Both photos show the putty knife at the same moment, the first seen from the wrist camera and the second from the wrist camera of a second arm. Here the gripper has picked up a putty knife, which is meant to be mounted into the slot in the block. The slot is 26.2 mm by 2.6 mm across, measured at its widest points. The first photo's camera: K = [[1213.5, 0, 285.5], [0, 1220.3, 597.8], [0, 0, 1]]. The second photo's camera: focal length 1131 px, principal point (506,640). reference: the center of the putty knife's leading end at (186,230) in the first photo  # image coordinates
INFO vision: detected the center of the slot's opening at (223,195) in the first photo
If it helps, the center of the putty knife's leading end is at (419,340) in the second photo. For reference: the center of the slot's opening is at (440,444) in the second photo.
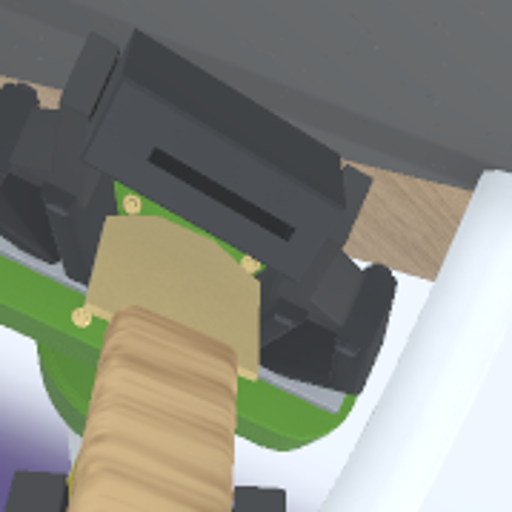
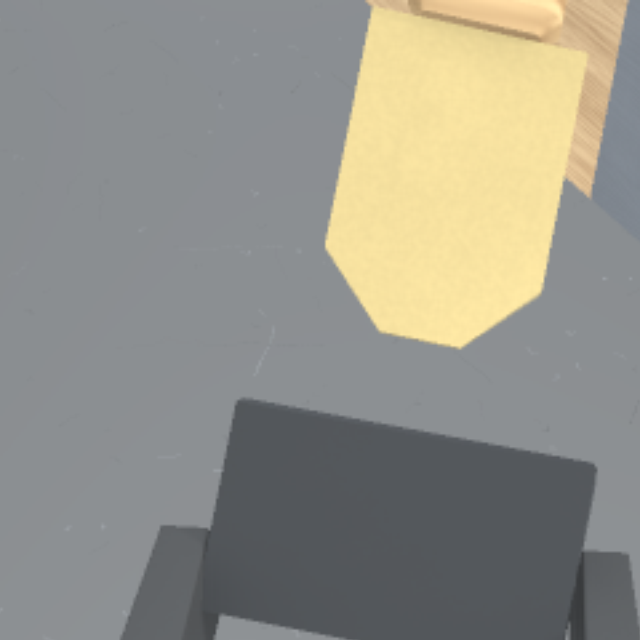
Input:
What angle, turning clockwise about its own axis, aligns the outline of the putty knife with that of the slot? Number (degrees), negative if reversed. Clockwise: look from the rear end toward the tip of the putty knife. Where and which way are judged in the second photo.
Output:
6
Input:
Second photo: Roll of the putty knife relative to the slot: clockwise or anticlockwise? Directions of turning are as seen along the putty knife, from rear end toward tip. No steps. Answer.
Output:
Anticlockwise
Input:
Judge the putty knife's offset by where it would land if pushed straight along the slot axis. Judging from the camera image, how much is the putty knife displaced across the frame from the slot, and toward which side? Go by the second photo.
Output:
5 mm toward the left
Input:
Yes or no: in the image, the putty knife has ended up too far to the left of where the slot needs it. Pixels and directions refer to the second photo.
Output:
Yes
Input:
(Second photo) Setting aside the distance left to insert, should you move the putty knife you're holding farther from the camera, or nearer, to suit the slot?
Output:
Farther
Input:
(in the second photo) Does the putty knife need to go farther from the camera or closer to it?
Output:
Farther from the camera, by 3 mm.
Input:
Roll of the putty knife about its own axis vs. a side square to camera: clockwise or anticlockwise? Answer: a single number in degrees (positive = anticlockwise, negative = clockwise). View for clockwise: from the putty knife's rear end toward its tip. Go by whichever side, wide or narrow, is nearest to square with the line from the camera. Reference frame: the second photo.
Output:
-5
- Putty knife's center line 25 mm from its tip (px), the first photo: (176,306)
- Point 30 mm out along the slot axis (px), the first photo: (216,279)
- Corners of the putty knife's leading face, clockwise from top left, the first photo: (159,216), (214,241), (212,244), (157,220)
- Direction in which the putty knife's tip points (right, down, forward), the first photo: [-0.01, -0.65, 0.76]
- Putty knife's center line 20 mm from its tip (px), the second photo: (454,166)
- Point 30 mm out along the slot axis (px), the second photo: (490,190)
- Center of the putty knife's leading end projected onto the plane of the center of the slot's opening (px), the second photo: (401,431)
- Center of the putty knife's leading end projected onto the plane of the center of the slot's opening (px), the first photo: (189,203)
